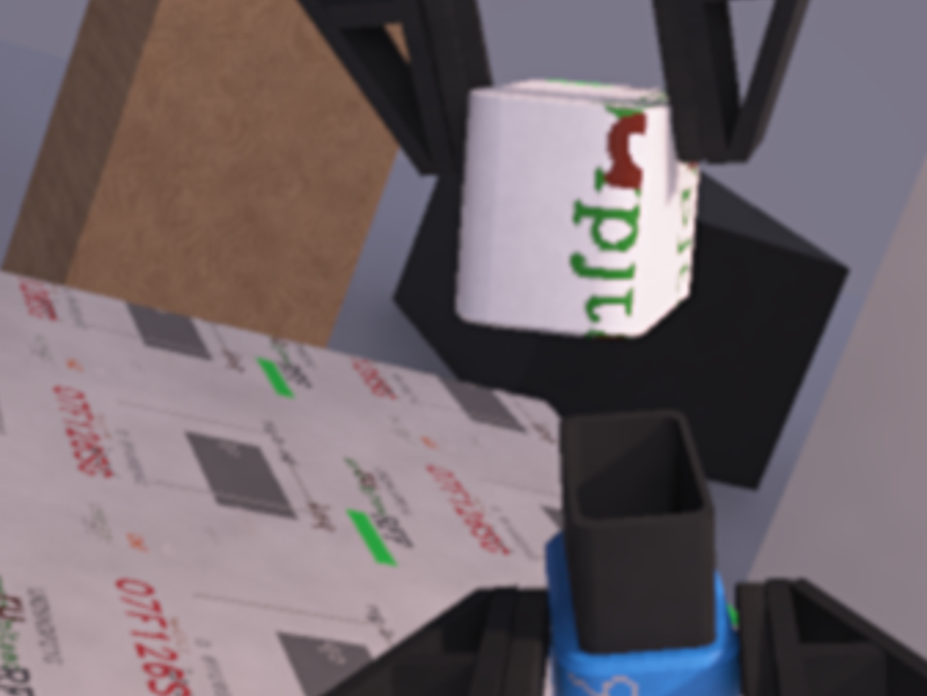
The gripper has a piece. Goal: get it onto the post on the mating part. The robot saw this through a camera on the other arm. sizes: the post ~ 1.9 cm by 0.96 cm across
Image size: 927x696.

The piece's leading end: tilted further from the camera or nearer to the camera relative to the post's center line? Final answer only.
Nearer
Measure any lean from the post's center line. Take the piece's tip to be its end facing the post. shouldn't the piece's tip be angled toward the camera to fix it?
no
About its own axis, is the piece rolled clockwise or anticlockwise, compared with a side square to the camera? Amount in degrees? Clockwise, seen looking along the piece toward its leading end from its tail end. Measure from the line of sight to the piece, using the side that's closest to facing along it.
Clockwise, 13°
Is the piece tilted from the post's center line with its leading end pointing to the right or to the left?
Left
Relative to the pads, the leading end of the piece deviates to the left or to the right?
Left
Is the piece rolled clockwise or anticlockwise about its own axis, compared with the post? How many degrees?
Clockwise, 18°
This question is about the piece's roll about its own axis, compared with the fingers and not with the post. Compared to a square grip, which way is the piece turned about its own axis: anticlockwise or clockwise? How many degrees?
Anticlockwise, 8°
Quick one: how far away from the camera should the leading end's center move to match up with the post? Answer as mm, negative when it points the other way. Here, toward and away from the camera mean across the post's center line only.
-8
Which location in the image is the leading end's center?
x=578, y=304
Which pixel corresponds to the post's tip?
x=632, y=464
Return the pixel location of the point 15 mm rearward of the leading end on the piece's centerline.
x=593, y=100
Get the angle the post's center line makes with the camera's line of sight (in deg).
66°
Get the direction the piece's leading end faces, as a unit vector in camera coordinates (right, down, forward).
[-0.08, 0.98, 0.17]
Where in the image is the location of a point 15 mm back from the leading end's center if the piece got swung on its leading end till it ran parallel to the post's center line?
x=569, y=105
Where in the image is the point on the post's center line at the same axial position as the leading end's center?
x=628, y=344
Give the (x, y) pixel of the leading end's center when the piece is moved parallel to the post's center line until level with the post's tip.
x=582, y=419
